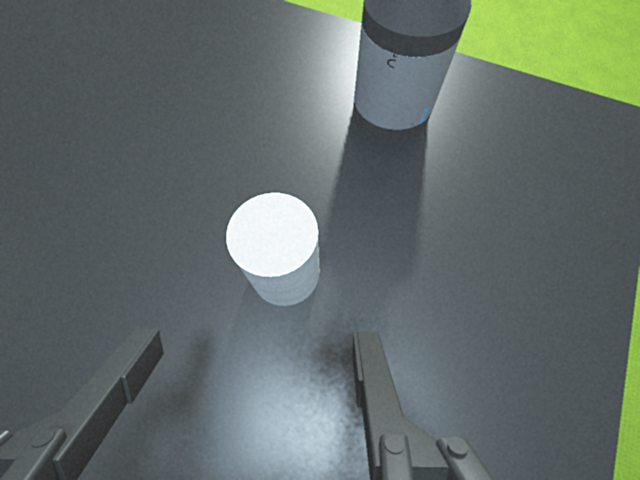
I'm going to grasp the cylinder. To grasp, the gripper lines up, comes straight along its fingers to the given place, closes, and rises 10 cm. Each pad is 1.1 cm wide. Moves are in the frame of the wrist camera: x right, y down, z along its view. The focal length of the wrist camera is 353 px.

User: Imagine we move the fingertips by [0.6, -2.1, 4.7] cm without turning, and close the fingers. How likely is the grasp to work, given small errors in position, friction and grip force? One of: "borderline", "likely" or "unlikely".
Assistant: borderline
